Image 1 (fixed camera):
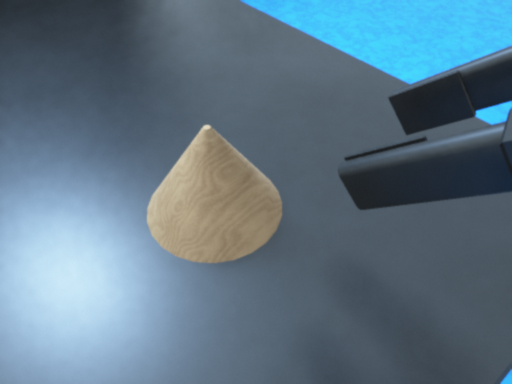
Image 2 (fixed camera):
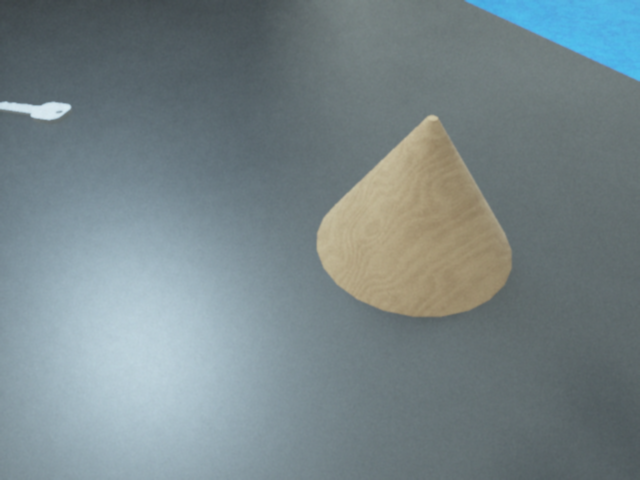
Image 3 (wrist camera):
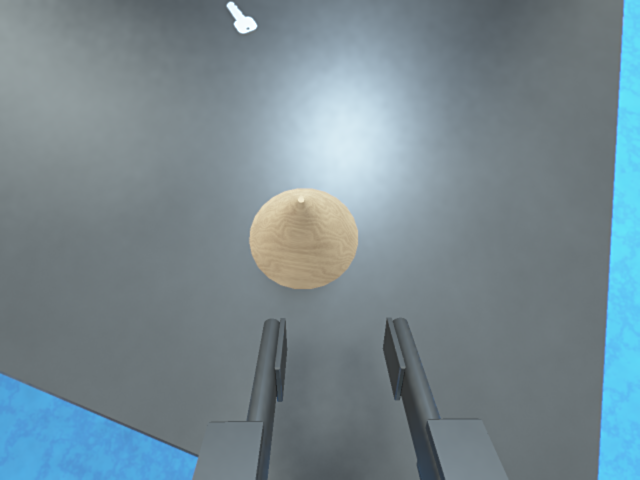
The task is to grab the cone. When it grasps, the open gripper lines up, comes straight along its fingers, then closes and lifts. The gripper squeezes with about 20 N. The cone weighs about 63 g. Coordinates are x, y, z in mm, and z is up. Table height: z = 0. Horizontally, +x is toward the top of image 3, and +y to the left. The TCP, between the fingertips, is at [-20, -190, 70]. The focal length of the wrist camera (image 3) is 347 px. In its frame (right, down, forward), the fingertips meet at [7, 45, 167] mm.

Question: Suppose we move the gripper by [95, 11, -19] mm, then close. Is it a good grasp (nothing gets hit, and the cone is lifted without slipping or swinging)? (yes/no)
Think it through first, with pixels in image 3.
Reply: Open fingertips: [276, 181] and [350, 181]
Their height above the table: 51 mm
Way in: clear.
The fingers overlap it by 19 mm from their tips.
They meet a corner or a slope.
That's too steep for friction to hold.
Answer: no
